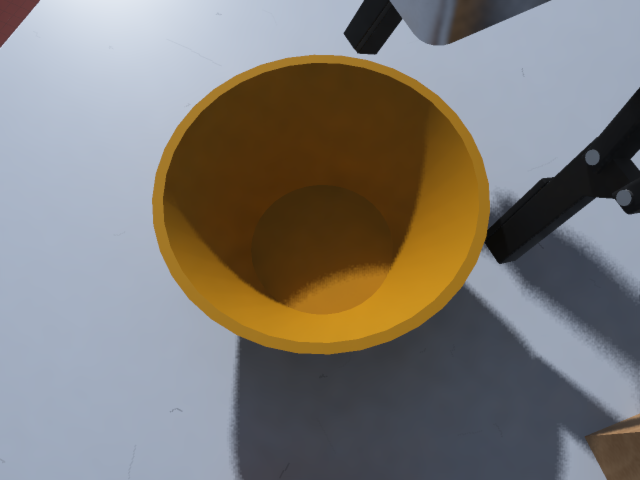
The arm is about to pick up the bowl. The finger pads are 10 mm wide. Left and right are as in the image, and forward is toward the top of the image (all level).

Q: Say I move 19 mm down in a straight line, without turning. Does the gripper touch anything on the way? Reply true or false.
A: false
